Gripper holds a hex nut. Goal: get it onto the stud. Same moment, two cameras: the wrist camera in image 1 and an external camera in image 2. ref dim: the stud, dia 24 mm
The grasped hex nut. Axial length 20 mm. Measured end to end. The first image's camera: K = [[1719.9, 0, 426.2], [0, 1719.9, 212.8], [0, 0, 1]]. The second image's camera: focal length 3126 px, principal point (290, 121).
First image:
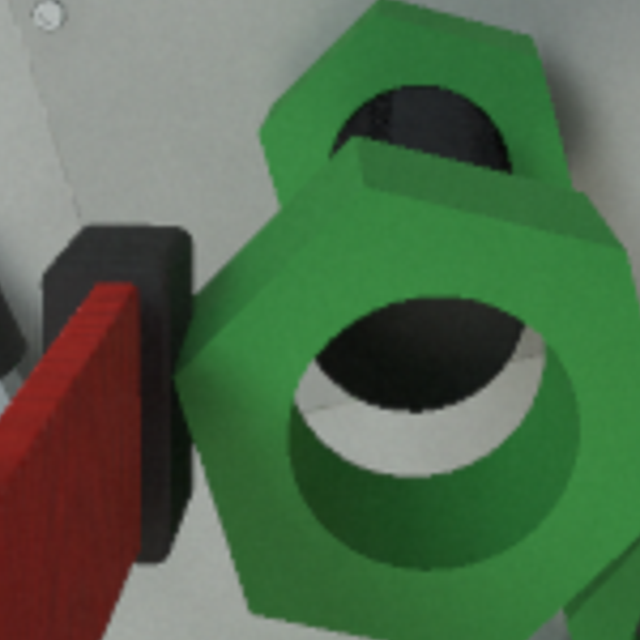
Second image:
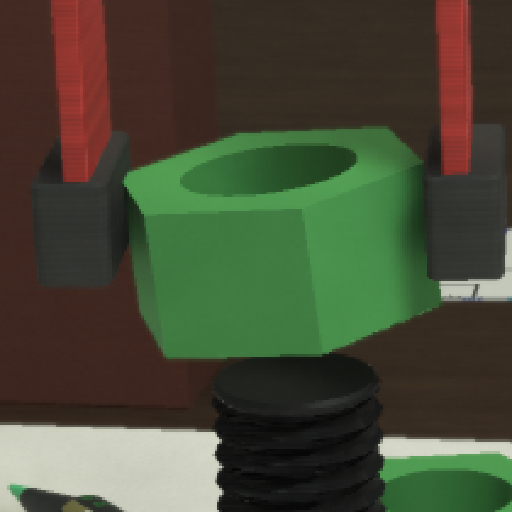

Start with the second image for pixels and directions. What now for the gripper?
Tilt the hex nut's back end 5° right, pivoting on its leading end. Move the hex nut 2 mm closer to the camera. Then push it straight on.
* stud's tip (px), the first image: (411, 306)
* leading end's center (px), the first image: (416, 355)
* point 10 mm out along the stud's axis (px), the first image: (409, 338)
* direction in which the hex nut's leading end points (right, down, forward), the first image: [-0.08, -0.25, 0.97]
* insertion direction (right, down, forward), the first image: [0.01, -0.24, 0.97]
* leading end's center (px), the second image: (288, 309)
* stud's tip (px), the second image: (295, 376)
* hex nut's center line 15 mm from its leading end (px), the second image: (274, 206)
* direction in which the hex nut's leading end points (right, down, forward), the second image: [0.13, 0.96, 0.24]
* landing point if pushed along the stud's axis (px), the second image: (291, 371)
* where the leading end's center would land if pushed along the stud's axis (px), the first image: (417, 326)

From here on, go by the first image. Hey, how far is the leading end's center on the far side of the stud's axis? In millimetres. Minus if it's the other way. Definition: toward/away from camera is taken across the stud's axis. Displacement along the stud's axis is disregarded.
2

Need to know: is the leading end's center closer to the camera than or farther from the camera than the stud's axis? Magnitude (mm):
2 mm farther
